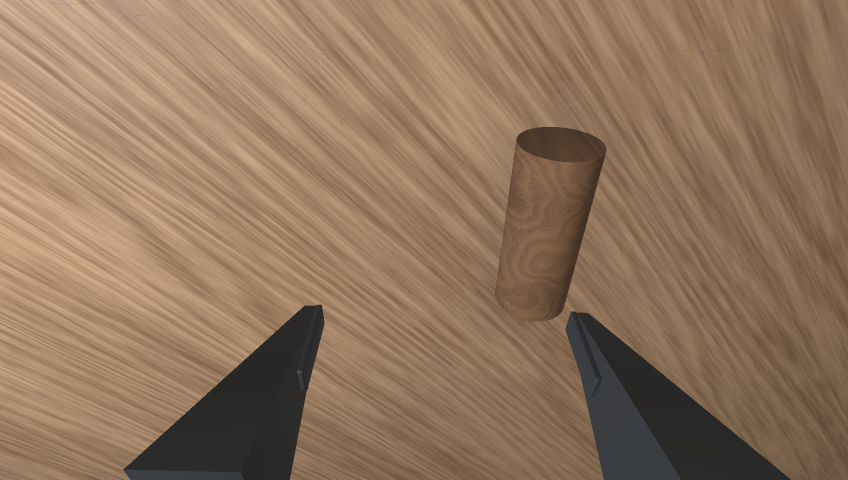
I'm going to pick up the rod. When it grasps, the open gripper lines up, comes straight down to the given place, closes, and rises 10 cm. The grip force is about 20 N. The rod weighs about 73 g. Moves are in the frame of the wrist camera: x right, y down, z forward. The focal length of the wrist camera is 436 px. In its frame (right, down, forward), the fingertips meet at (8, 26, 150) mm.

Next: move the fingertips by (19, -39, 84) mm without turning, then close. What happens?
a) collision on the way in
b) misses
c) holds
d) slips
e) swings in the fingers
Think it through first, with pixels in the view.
Open fingertips: (395, 214) and (551, 218)
Their height above the table: 12 mm
Way in: a finger hits the rod at (563, 255).
Answer: a
